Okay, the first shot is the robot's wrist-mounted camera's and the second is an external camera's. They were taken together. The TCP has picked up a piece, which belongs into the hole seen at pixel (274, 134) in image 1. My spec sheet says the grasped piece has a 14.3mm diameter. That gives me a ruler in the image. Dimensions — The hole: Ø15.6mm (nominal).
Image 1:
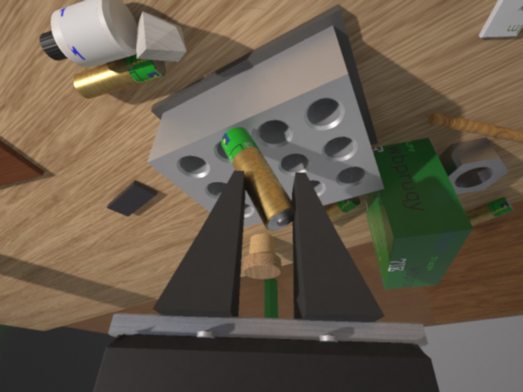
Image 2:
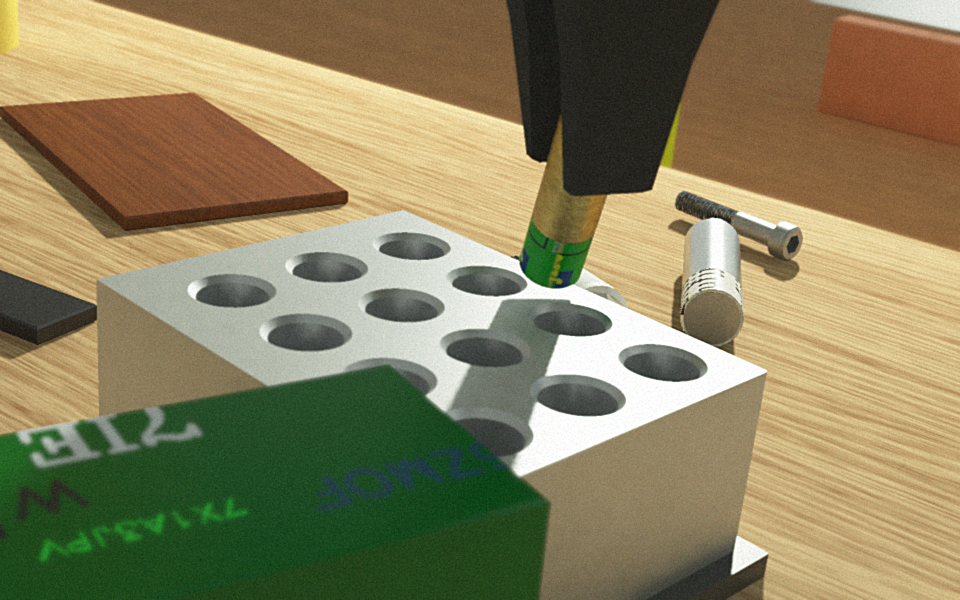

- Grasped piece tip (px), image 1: (235, 138)
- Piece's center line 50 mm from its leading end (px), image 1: (282, 220)
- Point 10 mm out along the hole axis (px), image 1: (275, 149)
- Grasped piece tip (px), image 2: (549, 267)
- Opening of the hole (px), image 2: (570, 319)
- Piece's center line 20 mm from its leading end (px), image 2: (569, 202)
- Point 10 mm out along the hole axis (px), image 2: (575, 275)
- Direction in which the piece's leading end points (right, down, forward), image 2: [-0.18, 0.67, 0.72]
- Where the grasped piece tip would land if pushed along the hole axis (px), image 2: (547, 284)
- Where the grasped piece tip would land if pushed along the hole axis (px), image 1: (235, 132)
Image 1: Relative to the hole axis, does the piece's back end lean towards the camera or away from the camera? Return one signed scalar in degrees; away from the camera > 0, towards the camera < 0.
0.0
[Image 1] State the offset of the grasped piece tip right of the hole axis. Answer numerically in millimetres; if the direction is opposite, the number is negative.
-19.3
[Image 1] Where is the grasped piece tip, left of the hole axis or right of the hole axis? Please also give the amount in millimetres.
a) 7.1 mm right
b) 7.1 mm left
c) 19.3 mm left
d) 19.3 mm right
c
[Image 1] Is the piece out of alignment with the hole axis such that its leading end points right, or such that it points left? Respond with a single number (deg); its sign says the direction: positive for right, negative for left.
-24.8
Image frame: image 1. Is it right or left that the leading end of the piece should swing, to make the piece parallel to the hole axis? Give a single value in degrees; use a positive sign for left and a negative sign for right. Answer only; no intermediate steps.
-24.8
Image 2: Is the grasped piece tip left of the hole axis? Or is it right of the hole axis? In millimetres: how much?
Left, 5.8 mm
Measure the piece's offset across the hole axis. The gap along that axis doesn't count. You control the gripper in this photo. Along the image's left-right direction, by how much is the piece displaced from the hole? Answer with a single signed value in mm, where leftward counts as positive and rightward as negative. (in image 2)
+5.8 mm
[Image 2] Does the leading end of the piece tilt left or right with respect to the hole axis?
Left
